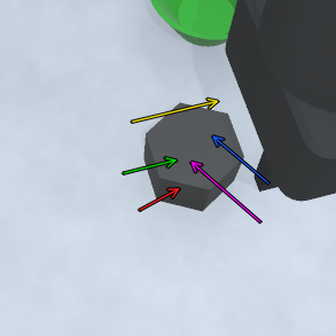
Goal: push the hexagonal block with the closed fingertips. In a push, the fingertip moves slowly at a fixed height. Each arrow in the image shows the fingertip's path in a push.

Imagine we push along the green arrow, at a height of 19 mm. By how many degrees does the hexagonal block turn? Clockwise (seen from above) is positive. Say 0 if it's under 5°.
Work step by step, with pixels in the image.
The push goes from [123, 173] to [175, 160].
In the image, it goes mostly right.
The center of mass is at [191, 157].
The push's line passes through the center of mass.
Pushing right, through the center of mass, slides it with almost no turn.
Answer: 0
